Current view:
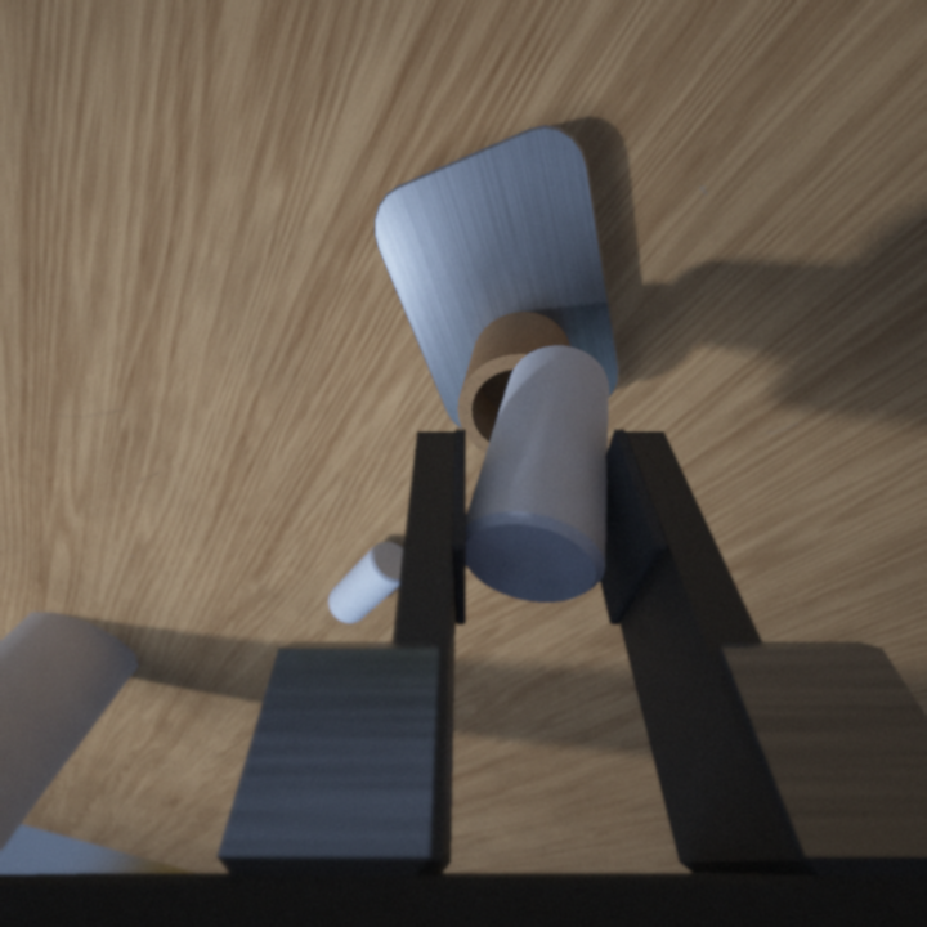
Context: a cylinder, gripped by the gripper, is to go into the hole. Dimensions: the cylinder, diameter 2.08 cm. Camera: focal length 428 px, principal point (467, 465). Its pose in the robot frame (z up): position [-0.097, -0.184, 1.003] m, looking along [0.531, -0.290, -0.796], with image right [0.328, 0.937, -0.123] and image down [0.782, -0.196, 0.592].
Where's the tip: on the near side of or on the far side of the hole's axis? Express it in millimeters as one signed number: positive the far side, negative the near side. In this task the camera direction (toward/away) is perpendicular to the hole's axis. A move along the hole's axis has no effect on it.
-9
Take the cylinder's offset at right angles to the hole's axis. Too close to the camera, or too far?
Too close.
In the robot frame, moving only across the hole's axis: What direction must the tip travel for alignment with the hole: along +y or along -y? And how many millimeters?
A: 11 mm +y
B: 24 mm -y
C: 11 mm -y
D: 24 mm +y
C
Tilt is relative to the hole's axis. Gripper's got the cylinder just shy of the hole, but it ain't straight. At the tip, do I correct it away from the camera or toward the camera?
Away
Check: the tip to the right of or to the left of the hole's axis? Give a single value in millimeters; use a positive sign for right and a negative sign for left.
+9
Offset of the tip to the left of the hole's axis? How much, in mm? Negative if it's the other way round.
-9
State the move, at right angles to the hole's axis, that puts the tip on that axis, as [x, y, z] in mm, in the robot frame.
[6.4, -10.6, 0.0]
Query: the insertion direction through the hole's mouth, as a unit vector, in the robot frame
[0.00, 0.00, -1.00]
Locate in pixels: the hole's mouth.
(518, 412)
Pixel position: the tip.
(557, 387)
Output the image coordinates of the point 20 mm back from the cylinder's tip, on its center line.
(547, 448)
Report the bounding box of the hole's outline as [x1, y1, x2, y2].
[471, 368, 566, 451]
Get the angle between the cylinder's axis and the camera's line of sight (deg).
33.1°
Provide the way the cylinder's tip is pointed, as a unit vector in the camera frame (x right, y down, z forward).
[0.24, -0.68, 0.70]
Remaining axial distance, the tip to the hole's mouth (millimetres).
5 mm
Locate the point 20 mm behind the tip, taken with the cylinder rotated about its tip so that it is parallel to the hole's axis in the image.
(563, 438)
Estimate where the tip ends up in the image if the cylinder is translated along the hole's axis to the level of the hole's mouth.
(556, 377)
